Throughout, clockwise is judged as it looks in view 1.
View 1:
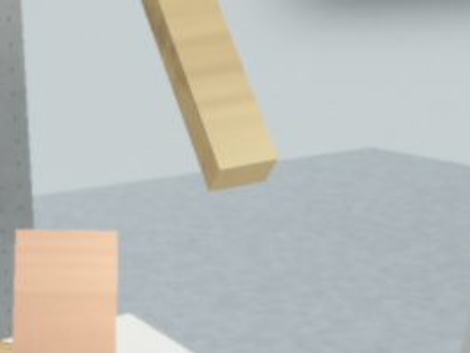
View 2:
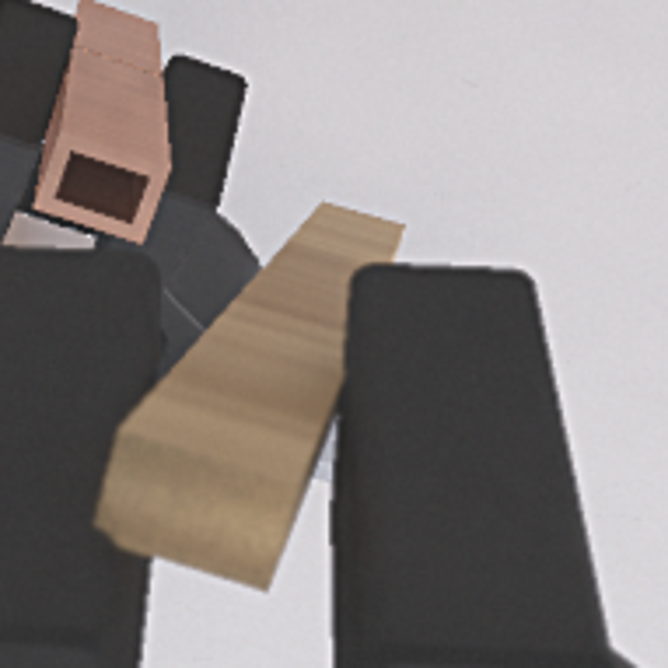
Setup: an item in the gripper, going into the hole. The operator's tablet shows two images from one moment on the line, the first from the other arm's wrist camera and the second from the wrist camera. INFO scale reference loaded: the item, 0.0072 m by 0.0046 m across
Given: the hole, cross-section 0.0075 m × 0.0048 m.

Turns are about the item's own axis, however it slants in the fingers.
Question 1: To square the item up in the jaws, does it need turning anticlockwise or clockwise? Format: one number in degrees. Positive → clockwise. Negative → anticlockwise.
12
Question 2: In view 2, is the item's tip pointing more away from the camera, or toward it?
Away
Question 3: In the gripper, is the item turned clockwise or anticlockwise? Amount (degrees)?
Anticlockwise, 12°
